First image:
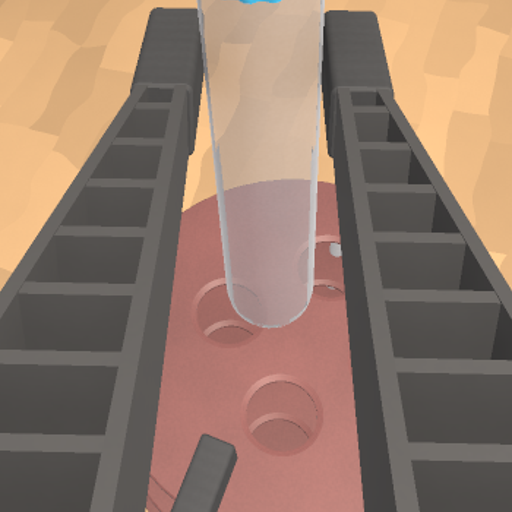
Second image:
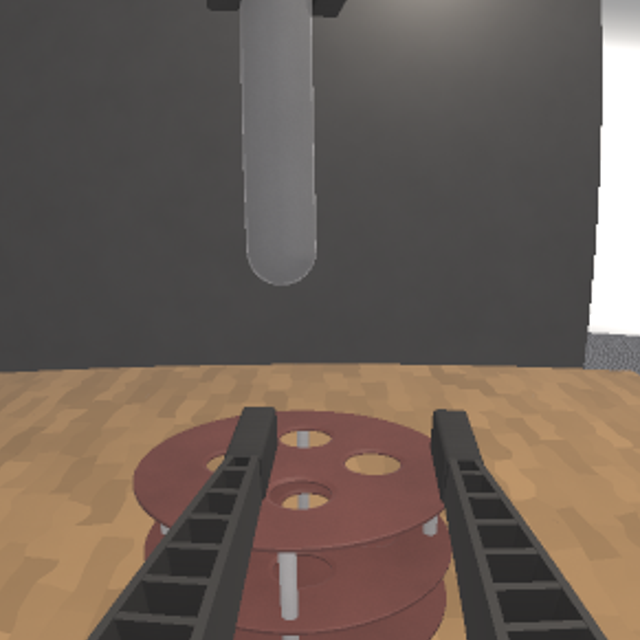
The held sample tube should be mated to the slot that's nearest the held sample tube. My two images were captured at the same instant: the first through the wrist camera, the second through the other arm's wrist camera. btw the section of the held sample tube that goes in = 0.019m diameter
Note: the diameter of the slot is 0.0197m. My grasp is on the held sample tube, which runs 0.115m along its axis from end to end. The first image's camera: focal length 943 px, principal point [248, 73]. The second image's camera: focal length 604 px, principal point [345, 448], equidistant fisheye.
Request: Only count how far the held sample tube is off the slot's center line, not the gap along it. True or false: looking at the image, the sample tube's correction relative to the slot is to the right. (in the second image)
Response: True
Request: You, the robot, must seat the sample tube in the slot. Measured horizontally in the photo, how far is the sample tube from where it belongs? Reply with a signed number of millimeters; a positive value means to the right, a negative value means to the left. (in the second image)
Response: -4 mm
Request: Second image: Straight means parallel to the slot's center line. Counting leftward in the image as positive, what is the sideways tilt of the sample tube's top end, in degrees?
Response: 2°
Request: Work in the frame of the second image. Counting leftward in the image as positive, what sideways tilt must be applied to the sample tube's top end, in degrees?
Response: -2°
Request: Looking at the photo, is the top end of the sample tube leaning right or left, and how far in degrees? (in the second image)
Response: Left, 2°
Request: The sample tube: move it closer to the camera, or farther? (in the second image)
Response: Farther
